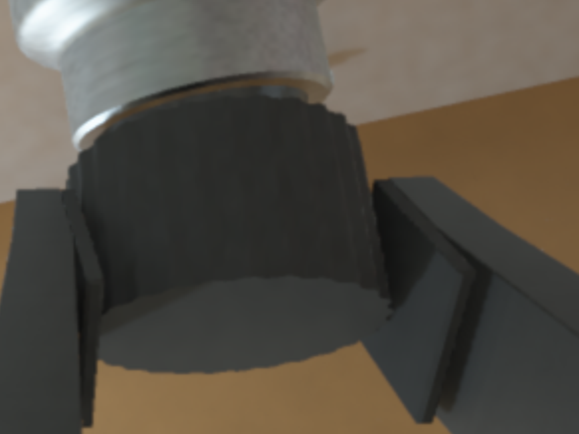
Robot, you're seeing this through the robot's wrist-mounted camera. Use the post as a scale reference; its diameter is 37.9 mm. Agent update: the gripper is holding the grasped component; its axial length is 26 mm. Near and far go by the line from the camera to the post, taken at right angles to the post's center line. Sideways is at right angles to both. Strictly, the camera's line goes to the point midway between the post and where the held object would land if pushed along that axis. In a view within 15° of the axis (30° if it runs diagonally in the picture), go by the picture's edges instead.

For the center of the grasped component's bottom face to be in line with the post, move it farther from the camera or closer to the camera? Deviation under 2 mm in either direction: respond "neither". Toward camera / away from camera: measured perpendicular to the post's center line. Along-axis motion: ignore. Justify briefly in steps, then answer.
Leading end at (206, 169), post at (198, 123)
Gap along the axis ≈ 7.3 mm
Pushed straight on, it lands at (198, 123)
Its miss has a component of 0.5 px farther from the camera
Scale that way ≈ 1.67 px/mm
Offset = 0.5 / 1.67 = 0.3 mm
=> neither
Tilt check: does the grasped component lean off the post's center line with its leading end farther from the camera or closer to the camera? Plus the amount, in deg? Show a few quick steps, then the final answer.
If it were straight, the grasped component would be seen about 78° from end-on
It's seen about 63° from end-on
Its rear end leans 78 - 63 = 15° closer to the camera, so its leading end points farther from the camera
=> 15° farther
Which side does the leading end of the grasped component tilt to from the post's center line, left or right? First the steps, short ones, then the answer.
Leading end at (206, 169)
20 mm back along its center line: (223, 292)
If it were straight, that would be at (230, 299)
The difference has a component of 6.2 px left
At about 7.26 px/mm, that's 6.2 / 7.26 = 0.9 mm
Its rear end leans asin(0.9 / 20) = 3° that way, so its leading end points right
=> right
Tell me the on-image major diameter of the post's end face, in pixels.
256
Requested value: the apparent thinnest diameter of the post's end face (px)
61
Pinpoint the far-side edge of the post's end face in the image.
(203, 150)
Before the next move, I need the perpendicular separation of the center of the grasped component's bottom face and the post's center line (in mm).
0.3
